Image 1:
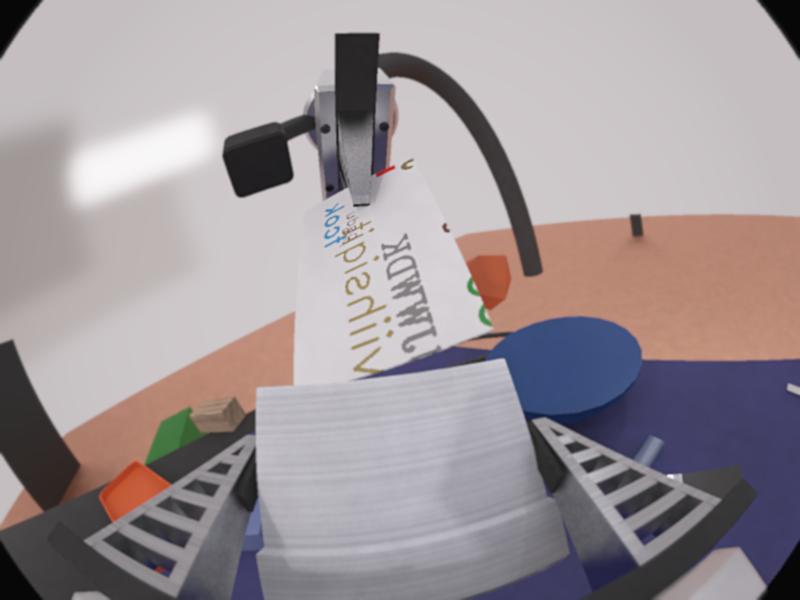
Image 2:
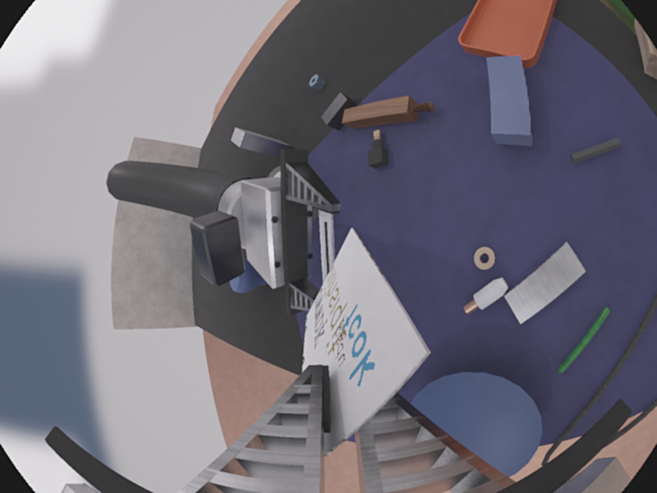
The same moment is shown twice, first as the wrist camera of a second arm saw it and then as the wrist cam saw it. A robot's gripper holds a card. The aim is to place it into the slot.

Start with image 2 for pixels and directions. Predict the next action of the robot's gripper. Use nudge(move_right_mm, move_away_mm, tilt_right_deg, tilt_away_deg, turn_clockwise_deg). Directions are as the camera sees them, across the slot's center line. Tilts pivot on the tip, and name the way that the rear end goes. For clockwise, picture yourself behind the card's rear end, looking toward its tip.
nudge(0.1, 0.1, -2, 0, -28)
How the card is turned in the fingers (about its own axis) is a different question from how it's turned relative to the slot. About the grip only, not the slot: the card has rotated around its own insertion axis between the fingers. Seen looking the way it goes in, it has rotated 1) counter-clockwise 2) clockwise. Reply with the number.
2
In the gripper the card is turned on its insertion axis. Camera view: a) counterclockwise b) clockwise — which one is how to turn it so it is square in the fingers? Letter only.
a
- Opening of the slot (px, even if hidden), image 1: [384, 380]
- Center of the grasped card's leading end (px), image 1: [382, 370]
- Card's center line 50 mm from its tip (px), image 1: [362, 234]
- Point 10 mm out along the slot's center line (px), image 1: [378, 343]
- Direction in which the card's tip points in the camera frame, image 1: [0.18, 0.78, -0.60]
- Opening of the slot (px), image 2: [328, 274]
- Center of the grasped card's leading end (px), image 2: [328, 276]
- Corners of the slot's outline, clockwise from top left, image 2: [324, 223], [327, 223], [331, 316], [329, 317]
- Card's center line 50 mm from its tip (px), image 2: [334, 338]
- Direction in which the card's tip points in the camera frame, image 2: [-0.04, -0.28, 0.96]
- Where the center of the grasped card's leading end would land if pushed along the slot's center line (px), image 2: [328, 274]
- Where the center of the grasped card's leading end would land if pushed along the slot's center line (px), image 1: [384, 380]
